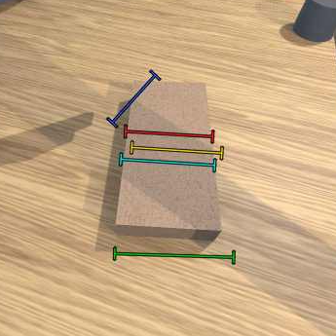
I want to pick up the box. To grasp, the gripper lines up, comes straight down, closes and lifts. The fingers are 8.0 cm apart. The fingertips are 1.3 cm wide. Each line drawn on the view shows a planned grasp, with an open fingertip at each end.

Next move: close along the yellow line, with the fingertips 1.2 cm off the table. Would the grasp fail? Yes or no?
Yes
